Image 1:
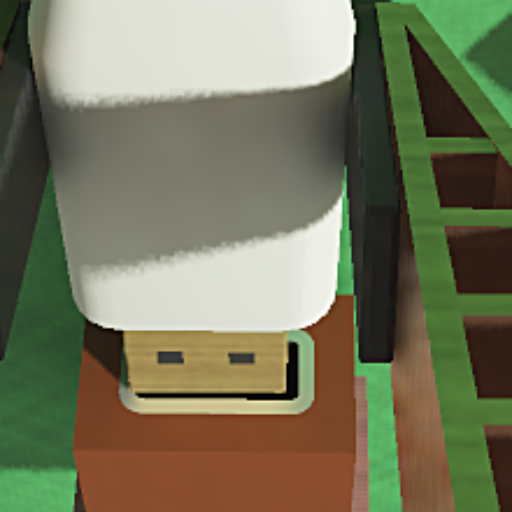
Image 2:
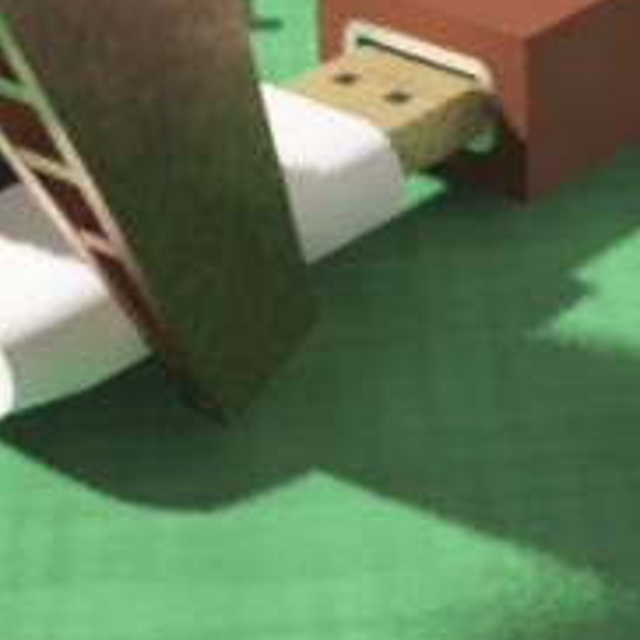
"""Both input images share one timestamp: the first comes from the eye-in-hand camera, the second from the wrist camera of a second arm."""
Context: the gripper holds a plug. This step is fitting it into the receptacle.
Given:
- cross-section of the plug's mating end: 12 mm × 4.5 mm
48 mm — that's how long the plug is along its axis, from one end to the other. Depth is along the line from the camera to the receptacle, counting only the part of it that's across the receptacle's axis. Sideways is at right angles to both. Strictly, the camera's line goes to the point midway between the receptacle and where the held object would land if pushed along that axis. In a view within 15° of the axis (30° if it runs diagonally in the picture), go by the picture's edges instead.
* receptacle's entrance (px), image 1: (217, 369)
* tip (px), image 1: (208, 367)
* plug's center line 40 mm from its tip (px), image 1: (192, 38)
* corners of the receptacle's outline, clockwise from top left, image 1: (138, 339), (299, 341), (299, 400), (134, 398)
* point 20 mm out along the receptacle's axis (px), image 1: (210, 228)
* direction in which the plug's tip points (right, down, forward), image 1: [-0.02, 0.61, 0.79]
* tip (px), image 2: (423, 89)
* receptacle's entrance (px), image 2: (418, 85)
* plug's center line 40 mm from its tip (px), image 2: (20, 298)
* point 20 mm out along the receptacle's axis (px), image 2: (232, 182)
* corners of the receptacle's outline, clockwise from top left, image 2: (356, 33), (480, 76), (482, 138), (358, 93)
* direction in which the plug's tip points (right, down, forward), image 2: [0.64, -0.32, 0.69]
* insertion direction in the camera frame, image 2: [0.64, -0.32, 0.70]
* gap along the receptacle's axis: 0.0002 m
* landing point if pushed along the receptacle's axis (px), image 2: (425, 88)
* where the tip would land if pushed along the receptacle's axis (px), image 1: (208, 368)
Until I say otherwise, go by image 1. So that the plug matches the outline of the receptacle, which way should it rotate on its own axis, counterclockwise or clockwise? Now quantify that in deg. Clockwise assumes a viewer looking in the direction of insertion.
clockwise, 1°
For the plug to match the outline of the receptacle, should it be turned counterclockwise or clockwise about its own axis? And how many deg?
clockwise, 1°
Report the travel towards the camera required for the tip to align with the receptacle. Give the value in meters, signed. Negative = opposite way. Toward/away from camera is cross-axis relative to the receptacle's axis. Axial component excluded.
0.0001
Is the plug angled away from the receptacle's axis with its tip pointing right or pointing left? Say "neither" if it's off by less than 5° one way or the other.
neither
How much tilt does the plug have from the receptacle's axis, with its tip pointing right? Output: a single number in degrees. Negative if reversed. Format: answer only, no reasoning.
0
